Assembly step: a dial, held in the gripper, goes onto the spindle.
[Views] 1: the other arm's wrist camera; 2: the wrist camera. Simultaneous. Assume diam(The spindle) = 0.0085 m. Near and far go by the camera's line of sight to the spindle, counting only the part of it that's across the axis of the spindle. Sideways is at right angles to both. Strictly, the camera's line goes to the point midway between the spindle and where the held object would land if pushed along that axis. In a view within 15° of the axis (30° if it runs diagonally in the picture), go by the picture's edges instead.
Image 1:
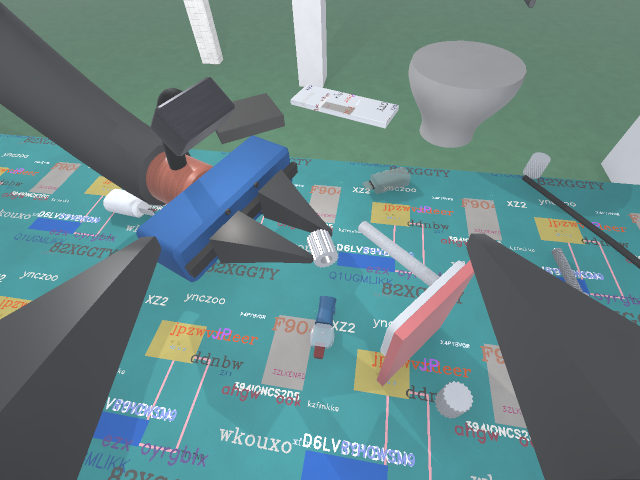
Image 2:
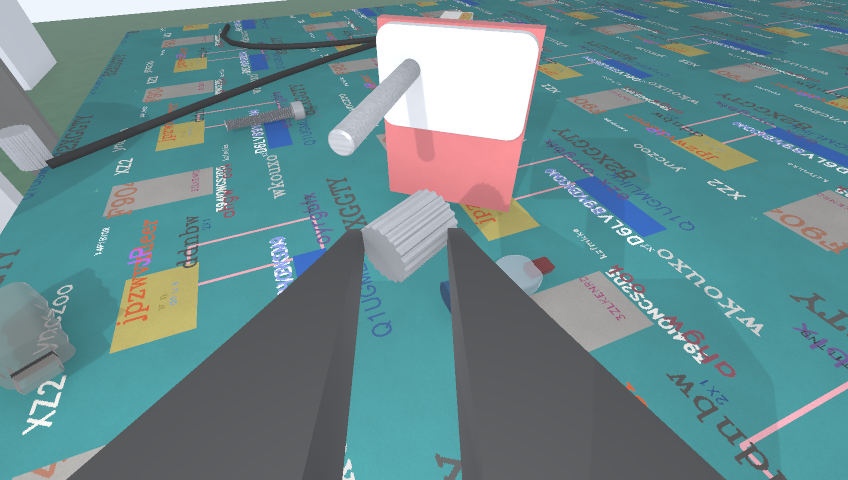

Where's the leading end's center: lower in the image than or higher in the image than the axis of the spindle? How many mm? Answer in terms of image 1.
Lower, 34.5 mm
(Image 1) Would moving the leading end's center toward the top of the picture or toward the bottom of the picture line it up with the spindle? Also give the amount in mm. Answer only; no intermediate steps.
Up, 34.5 mm
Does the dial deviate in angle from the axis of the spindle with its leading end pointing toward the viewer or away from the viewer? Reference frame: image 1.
Toward
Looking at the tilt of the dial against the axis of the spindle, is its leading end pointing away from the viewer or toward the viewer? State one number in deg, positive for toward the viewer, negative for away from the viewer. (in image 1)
13
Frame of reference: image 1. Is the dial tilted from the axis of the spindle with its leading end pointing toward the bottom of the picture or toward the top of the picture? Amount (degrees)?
Down, 21°
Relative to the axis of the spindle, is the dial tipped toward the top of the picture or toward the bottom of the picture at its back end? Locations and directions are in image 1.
Up
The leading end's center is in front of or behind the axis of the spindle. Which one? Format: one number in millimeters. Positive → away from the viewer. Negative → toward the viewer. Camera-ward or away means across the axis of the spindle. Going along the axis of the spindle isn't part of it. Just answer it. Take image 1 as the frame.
-0.2
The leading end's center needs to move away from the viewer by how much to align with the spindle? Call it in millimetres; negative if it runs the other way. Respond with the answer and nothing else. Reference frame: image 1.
0.2
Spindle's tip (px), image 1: (361, 225)
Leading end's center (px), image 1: (326, 259)
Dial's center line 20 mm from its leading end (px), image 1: (318, 239)
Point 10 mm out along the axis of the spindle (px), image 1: (351, 217)
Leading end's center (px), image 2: (434, 216)
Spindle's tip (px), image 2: (340, 144)
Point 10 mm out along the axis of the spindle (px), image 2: (323, 161)
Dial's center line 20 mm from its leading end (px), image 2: (386, 252)
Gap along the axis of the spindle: 3.9 mm
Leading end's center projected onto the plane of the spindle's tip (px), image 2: (437, 208)
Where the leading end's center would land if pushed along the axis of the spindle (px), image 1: (330, 263)
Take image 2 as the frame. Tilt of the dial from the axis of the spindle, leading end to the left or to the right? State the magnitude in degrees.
Right, 21°
